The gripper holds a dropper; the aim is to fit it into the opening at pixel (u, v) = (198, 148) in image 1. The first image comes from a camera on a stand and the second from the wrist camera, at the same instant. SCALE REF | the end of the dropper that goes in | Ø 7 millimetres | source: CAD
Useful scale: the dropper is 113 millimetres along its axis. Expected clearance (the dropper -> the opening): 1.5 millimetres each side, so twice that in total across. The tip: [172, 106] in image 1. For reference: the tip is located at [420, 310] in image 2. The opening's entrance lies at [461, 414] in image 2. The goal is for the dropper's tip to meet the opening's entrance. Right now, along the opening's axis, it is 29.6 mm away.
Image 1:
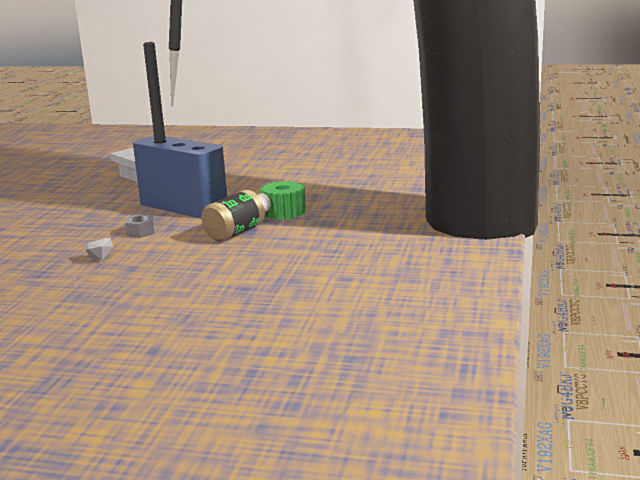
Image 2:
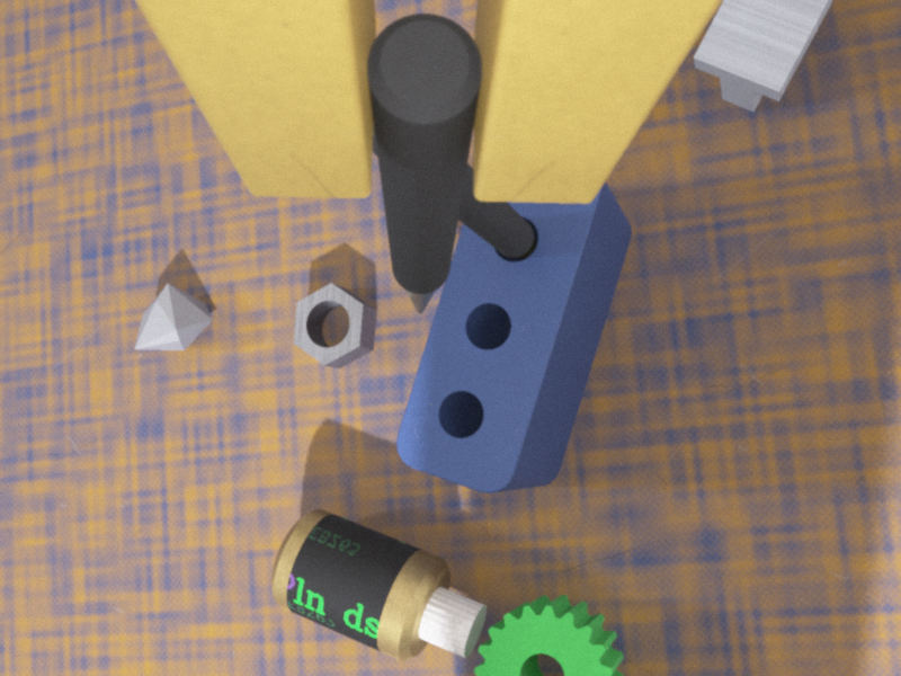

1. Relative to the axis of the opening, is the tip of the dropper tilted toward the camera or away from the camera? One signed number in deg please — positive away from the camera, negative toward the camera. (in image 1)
-17.5

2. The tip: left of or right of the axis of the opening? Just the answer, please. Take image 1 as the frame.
left

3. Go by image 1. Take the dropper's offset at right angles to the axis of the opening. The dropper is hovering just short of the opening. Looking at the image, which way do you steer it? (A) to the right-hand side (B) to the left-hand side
A

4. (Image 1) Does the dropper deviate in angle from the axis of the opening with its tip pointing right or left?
left

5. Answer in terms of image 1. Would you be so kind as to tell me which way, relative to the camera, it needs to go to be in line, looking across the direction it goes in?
Toward the camera

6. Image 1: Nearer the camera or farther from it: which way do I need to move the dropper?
Nearer the camera.
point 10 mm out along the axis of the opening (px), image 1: [196, 134]
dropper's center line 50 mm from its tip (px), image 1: [174, 36]
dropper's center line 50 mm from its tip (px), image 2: [421, 251]
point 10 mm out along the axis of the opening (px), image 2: [446, 412]
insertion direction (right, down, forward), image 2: [0.30, 0.11, 0.95]
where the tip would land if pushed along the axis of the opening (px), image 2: [465, 329]
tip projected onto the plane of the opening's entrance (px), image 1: [176, 146]

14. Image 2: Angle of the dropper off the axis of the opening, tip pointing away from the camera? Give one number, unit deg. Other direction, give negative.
18.4

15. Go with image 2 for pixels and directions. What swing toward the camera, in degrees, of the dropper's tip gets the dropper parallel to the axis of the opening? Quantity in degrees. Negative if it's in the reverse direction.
18.4
